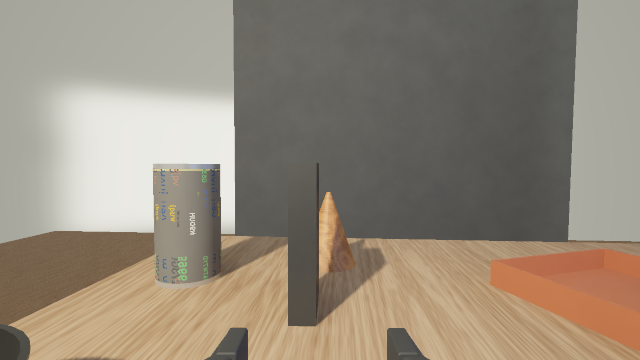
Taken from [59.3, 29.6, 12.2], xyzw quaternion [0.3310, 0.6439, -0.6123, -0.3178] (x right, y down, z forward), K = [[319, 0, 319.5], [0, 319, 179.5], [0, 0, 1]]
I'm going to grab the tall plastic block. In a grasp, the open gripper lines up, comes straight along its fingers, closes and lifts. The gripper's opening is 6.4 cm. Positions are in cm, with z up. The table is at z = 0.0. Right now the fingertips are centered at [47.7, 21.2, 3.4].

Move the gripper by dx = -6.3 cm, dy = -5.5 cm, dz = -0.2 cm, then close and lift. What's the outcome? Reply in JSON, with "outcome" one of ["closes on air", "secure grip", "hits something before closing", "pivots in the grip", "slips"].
{"outcome": "closes on air"}

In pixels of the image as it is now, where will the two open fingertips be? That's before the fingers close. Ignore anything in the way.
[262, 288] and [351, 288]

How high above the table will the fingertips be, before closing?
3.2 cm

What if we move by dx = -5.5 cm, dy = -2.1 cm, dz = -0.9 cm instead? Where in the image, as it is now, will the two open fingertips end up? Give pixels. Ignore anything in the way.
[291, 314] and [391, 314]
